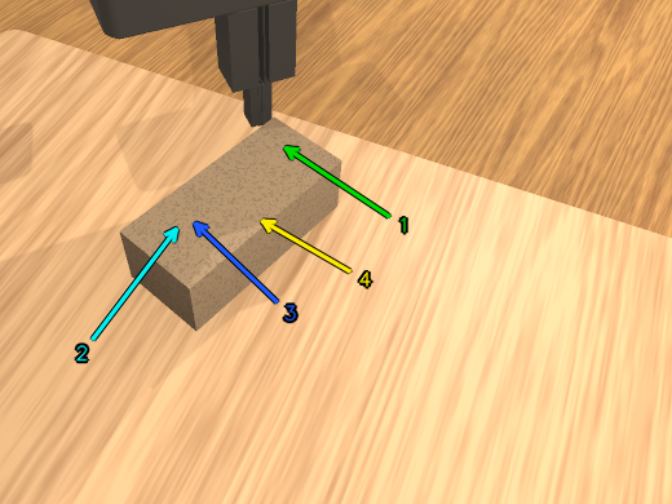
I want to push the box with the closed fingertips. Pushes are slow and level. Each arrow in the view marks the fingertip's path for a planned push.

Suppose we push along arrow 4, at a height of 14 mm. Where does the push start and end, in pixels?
From (349, 271) to (263, 221)

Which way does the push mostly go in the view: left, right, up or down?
left

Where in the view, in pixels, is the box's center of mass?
(237, 217)

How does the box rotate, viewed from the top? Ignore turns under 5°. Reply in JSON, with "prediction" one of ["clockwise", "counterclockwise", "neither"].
{"prediction": "counterclockwise"}
